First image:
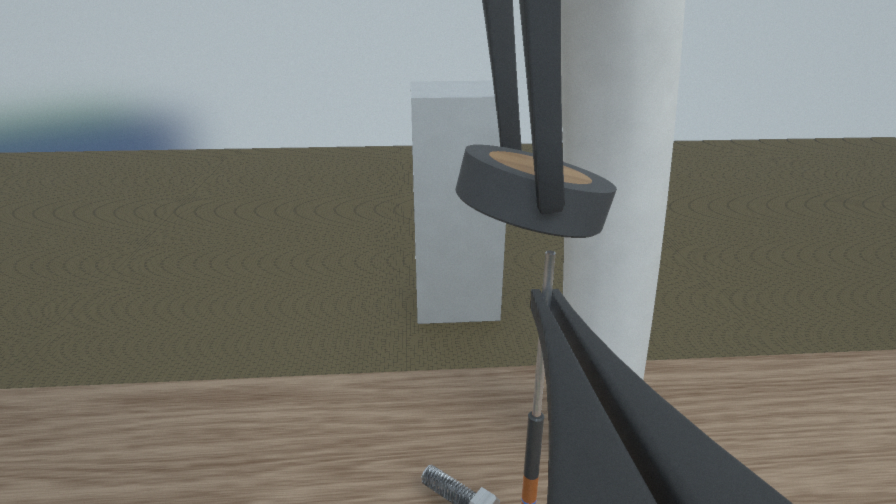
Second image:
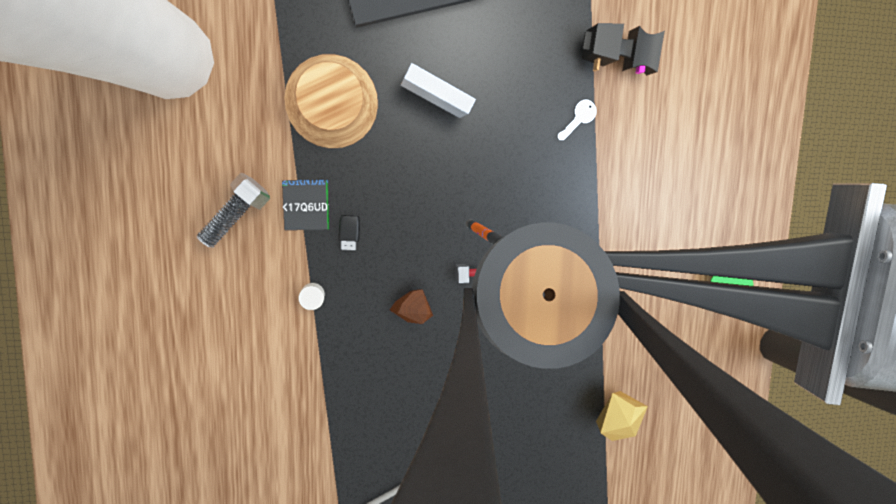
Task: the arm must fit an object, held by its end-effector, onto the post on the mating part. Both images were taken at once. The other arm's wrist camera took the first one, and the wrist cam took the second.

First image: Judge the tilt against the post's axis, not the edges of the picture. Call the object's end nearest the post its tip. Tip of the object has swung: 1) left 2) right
1
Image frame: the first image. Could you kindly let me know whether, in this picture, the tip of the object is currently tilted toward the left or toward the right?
The tip is tilted toward the left.
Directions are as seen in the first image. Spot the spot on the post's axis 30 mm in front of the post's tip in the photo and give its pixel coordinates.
(558, 158)
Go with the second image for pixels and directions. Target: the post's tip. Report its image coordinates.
(542, 268)
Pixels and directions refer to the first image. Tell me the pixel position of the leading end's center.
(527, 209)
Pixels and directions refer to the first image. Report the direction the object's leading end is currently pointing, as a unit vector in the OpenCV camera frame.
[-0.23, 0.91, 0.35]
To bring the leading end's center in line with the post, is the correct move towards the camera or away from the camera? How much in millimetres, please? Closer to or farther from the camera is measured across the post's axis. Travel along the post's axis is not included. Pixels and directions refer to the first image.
3 mm towards
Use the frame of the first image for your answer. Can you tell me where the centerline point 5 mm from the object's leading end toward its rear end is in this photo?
(531, 194)
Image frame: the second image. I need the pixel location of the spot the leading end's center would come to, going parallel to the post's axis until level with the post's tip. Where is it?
(528, 287)
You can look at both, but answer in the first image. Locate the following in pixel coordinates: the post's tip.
(550, 251)
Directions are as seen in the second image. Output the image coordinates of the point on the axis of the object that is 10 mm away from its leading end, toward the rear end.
(545, 294)
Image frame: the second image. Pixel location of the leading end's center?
(538, 294)
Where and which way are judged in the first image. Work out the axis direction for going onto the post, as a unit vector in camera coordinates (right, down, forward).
[0.00, 0.91, 0.41]
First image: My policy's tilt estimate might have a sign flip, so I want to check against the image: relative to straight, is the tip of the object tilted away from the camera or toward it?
The tip is tilted toward the camera.
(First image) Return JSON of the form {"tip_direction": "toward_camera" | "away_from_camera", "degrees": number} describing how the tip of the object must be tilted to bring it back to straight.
{"tip_direction": "away_from_camera", "degrees": 6}
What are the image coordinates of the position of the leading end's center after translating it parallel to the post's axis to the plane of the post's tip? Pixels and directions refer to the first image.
(525, 246)
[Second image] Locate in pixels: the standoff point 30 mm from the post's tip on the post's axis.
(570, 285)
